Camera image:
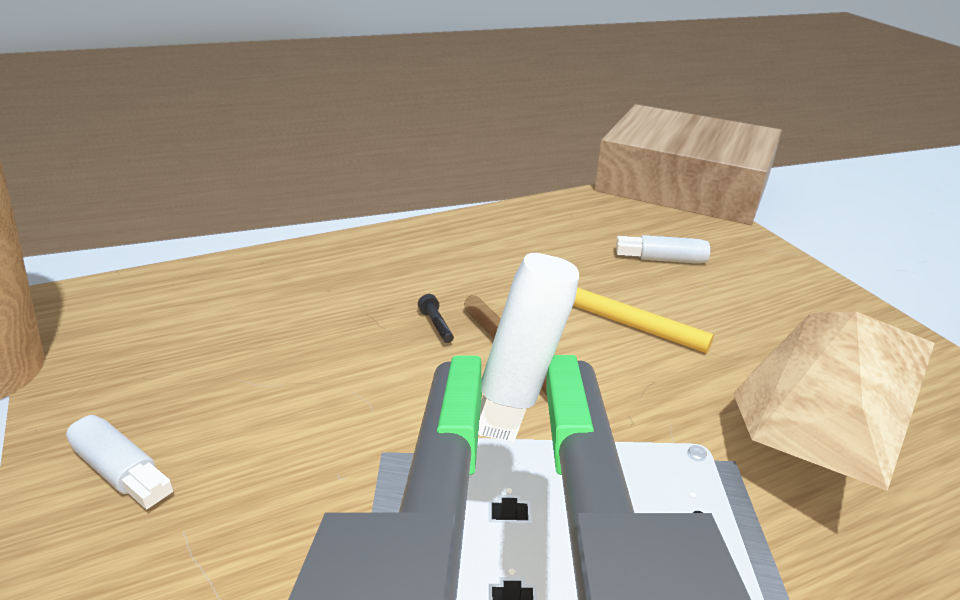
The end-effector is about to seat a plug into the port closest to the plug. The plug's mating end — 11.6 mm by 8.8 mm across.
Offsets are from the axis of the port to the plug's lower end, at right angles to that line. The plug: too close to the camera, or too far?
Too close

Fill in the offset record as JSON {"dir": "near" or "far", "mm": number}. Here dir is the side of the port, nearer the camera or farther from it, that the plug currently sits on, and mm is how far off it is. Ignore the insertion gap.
{"dir": "near", "mm": 4.1}

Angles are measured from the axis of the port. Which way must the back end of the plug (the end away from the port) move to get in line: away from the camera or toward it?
Toward it

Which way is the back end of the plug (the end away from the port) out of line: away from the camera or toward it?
Away from the camera

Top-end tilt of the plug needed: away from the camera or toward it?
The top end needs tilting 3° toward the camera.

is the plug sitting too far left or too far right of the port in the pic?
too far left

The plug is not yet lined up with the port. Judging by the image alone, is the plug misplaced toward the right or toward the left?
Toward the left

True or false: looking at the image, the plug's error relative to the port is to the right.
False

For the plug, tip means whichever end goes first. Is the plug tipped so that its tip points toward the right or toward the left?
Its tip points toward the left.

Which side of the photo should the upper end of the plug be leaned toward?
The left.
